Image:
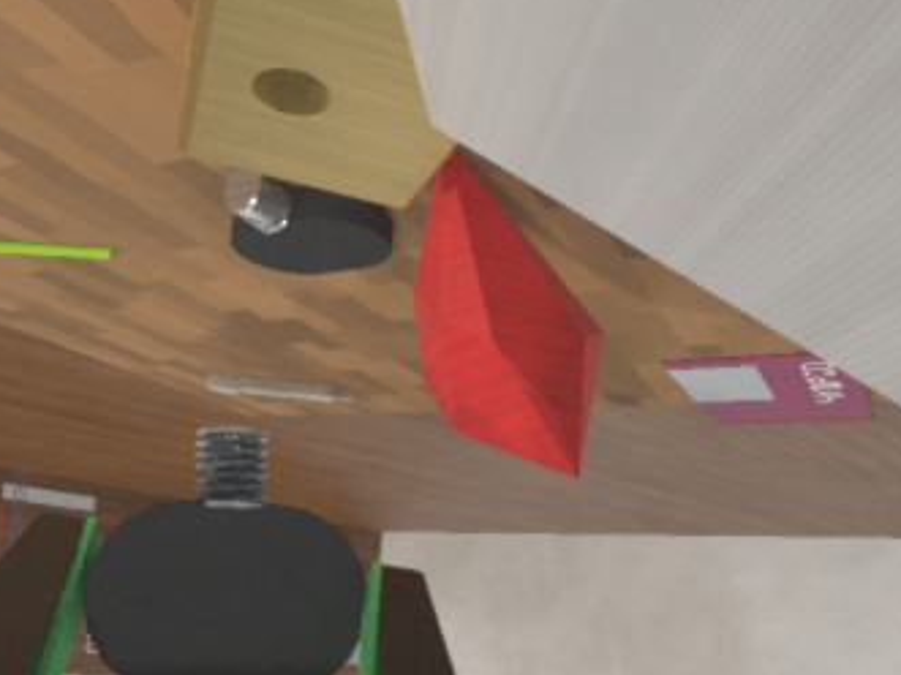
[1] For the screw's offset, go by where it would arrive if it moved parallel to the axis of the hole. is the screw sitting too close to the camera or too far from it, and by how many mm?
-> too close to the camera, 1.9 mm
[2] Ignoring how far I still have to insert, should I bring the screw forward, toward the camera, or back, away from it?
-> I should bring it back.
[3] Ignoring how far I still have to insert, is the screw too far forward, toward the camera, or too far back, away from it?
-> It's too far forward.
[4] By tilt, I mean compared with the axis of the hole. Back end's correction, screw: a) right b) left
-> b
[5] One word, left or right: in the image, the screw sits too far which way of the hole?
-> left
